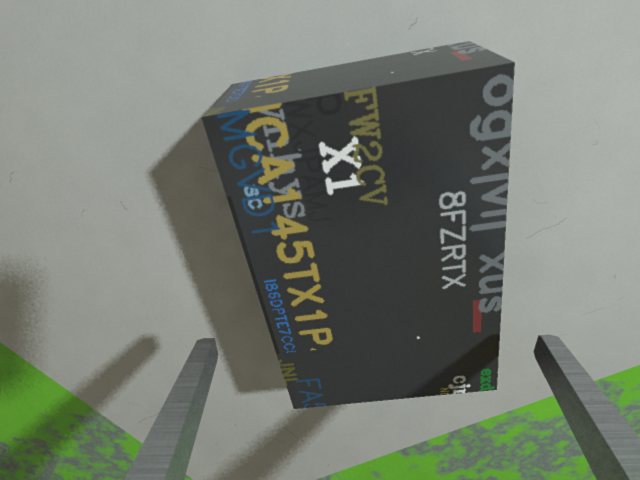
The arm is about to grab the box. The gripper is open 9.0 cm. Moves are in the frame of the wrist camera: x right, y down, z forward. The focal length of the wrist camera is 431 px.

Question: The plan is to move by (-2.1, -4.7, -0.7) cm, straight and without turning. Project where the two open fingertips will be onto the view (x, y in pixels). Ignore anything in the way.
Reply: (131, 179) and (469, 171)

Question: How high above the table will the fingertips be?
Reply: 2.9 cm

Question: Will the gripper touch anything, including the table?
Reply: Yes

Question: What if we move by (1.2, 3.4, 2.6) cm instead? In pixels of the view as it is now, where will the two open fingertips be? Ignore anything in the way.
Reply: (269, 426) and (533, 425)

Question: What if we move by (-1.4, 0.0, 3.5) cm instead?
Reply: (200, 322) and (447, 319)
